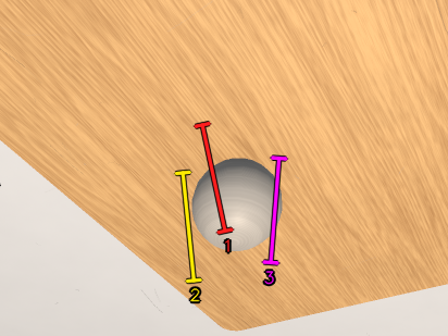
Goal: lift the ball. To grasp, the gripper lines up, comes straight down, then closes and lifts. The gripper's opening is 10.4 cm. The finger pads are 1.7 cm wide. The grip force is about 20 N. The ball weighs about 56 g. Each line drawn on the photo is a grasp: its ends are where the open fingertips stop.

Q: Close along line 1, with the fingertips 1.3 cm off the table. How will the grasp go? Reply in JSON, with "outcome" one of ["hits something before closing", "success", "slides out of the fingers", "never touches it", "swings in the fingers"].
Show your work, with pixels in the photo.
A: Open fingertips: [202, 125] and [225, 230]
Way in: clear.
The fingers overlap it by 4.2 cm from their tips.
Width at the pads: 5.3 cm
Once gripped, the pads press on it about 15° from head-on.
Weight: about 56 g
Center of mass: [237, 203], 1.7 cm horizontally from the middle of where it's gripped
The pads can hold that.
Answer: {"outcome": "success"}
